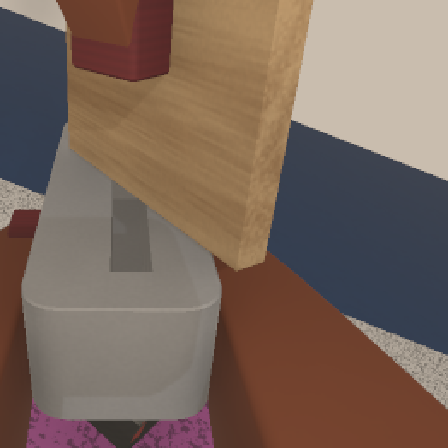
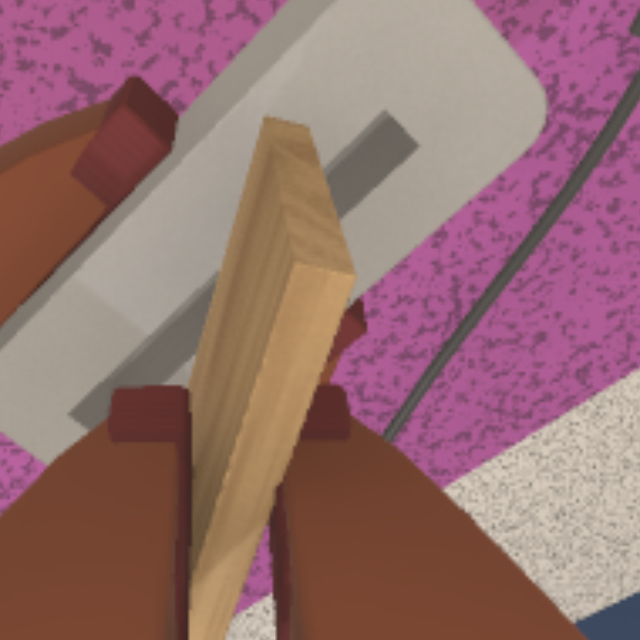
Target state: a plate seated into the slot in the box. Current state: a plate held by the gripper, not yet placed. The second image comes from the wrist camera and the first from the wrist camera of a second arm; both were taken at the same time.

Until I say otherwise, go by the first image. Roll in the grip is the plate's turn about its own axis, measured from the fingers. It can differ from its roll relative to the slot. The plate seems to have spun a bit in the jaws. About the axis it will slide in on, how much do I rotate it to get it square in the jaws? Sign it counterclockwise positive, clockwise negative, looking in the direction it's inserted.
15°
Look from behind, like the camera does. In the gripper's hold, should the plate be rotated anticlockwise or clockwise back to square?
It should be rotated anticlockwise by 15 degrees.
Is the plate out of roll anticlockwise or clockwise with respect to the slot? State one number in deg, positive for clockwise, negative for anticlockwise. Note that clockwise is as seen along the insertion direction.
-29
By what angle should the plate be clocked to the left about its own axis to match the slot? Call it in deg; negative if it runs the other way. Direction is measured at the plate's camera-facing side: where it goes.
29
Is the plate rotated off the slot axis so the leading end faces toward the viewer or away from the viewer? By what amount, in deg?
1 degree toward
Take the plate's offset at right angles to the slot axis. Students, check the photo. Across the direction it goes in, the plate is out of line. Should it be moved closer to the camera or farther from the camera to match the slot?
Farther
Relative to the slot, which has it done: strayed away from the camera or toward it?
toward
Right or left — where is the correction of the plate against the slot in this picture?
Left
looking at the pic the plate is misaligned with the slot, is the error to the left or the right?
to the right
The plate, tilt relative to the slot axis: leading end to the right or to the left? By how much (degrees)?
1 degree left
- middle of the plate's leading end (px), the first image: [146, 193]
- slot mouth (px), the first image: [128, 187]
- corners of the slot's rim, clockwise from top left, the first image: [113, 136], [139, 136], [152, 271], [110, 271]
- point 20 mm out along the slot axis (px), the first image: [129, 86]
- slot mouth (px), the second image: [229, 291]
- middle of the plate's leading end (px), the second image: [223, 333]
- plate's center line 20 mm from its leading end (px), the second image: [227, 411]
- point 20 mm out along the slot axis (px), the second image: [231, 365]
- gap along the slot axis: 1 mm
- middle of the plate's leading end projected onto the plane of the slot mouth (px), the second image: [223, 330]
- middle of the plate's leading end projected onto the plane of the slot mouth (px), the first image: [146, 198]
